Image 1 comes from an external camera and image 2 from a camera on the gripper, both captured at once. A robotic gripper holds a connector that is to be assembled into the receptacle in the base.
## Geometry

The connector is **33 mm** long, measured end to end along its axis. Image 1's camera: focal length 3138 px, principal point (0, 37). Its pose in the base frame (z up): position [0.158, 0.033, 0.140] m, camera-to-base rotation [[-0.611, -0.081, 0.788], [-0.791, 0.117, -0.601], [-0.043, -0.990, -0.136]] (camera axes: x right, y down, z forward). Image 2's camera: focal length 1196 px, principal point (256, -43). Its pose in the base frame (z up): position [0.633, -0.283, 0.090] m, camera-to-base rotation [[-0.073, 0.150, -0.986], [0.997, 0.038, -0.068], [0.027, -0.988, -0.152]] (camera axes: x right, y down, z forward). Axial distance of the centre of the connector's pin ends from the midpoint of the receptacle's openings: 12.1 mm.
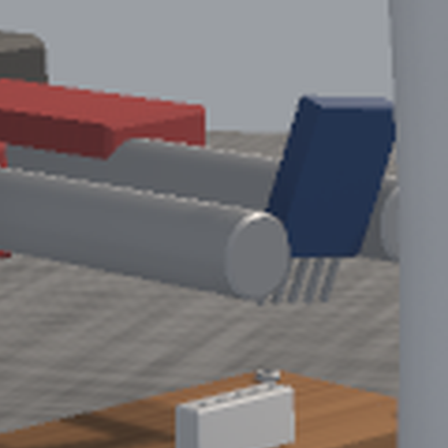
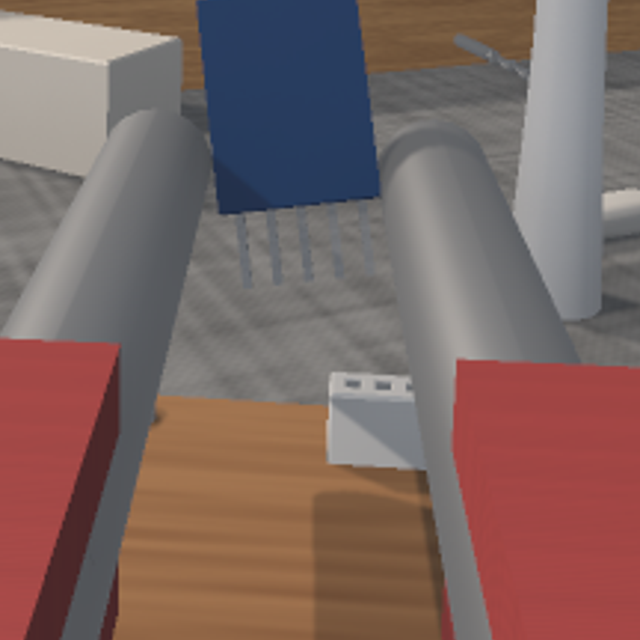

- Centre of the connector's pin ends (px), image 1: (291, 302)
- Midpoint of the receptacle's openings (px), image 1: (234, 395)
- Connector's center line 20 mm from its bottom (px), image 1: (328, 182)
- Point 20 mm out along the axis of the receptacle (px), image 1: (229, 265)
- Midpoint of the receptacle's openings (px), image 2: (415, 387)
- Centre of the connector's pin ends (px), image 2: (309, 281)
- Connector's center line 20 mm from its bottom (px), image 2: (288, 103)
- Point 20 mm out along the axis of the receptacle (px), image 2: (423, 219)
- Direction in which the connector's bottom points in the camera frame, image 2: [0.11, 0.98, -0.15]
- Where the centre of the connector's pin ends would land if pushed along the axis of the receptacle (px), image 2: (305, 381)
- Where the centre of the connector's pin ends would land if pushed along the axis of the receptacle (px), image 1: (293, 380)

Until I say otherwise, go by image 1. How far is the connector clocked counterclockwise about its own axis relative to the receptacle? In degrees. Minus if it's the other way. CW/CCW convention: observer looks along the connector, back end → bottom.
+1.8

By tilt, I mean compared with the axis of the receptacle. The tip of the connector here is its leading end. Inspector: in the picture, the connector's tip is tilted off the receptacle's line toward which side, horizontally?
Left

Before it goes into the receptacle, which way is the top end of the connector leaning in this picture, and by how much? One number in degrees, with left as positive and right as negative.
-17.9°

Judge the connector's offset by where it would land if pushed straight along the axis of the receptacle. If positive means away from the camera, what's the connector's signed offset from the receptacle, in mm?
+8.6 mm

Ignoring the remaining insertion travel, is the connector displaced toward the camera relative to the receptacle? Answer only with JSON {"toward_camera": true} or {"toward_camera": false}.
{"toward_camera": false}

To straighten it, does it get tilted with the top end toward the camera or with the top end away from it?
Top away

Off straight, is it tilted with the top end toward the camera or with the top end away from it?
Top toward
